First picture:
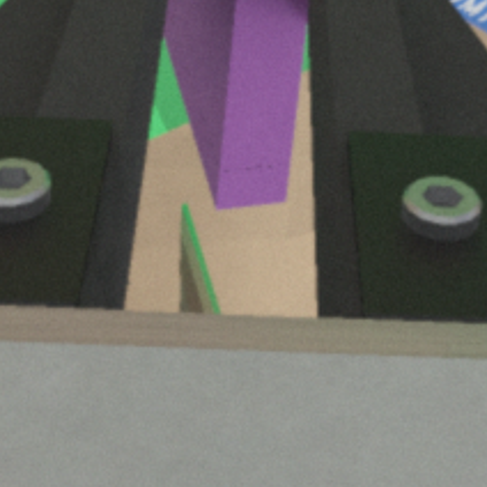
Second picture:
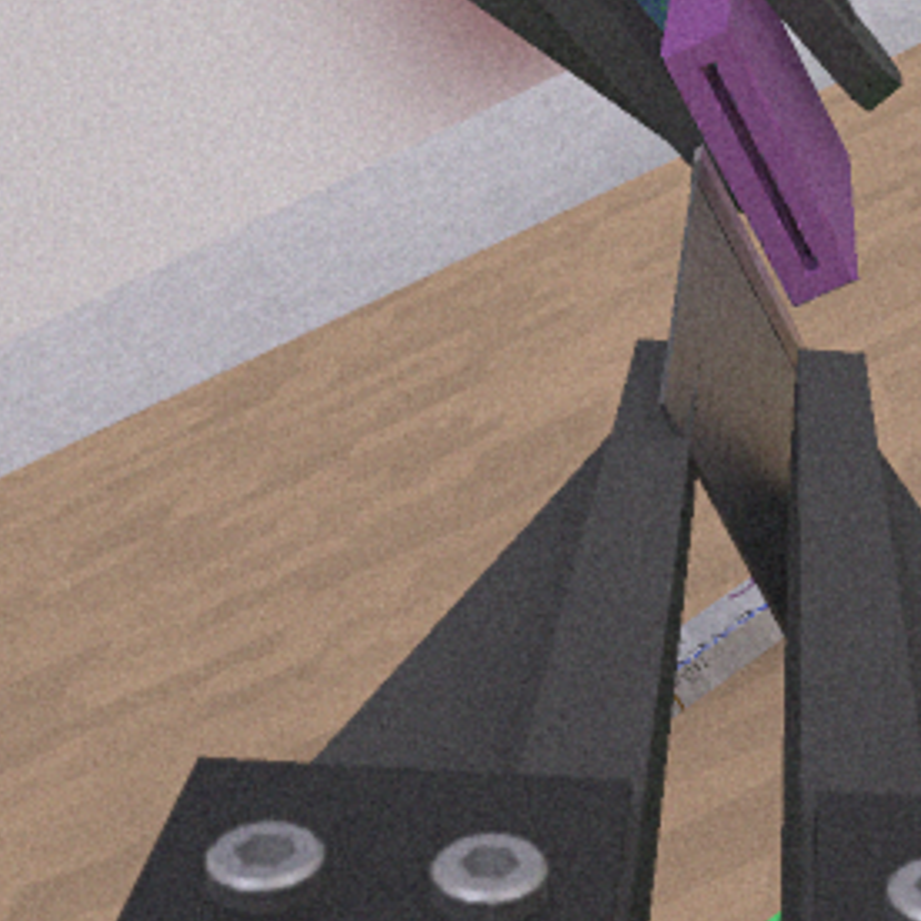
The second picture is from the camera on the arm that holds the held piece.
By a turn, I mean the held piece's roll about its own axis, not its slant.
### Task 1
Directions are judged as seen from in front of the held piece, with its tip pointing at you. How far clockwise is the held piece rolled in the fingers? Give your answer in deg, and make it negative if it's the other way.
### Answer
29

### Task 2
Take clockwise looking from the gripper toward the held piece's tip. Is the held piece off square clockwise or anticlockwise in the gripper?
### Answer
anticlockwise

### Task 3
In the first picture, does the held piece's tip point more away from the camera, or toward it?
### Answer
toward

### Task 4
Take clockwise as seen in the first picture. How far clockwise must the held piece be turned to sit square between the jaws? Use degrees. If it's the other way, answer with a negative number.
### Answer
-29
